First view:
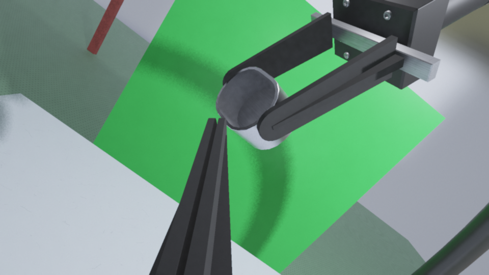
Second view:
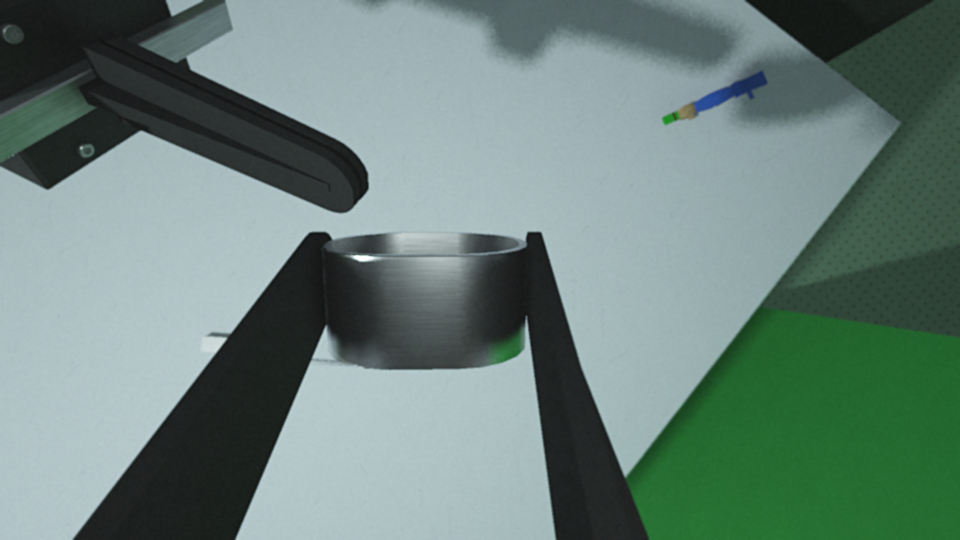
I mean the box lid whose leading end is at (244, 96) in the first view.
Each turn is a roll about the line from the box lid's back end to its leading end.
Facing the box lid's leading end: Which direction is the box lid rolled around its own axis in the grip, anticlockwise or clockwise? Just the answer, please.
Anticlockwise
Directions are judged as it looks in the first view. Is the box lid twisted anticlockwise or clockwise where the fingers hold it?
Anticlockwise
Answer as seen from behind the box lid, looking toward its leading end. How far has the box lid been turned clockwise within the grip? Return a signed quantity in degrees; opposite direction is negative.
3
